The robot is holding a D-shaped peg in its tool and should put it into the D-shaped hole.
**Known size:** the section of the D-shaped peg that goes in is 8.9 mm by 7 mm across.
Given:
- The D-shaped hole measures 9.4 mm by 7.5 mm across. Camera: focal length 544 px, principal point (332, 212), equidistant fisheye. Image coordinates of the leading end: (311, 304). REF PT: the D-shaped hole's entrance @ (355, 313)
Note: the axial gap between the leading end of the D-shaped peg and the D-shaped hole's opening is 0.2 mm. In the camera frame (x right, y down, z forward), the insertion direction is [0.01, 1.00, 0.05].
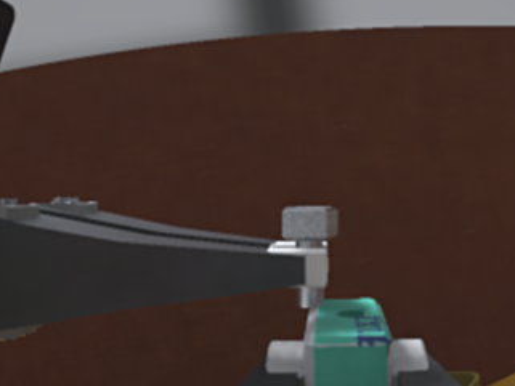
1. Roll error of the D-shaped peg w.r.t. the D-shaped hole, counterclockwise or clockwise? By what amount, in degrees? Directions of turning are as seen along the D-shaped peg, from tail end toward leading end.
clockwise, 14°
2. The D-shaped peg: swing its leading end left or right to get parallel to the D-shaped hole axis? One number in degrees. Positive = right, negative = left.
0
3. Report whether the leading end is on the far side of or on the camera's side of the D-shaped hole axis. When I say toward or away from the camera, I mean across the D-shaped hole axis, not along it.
far side
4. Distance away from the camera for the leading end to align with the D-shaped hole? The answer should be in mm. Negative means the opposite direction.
-10.6
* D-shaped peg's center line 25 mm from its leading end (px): (310, 216)
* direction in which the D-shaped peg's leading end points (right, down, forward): [0.01, 1.00, 0.03]
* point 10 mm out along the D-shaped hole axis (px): (354, 276)
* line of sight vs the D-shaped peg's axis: 78°
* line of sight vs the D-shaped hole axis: 76°
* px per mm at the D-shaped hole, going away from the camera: 0.9
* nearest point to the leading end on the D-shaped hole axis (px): (355, 312)
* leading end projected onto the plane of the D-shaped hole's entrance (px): (311, 305)
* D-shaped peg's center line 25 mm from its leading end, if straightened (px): (310, 216)
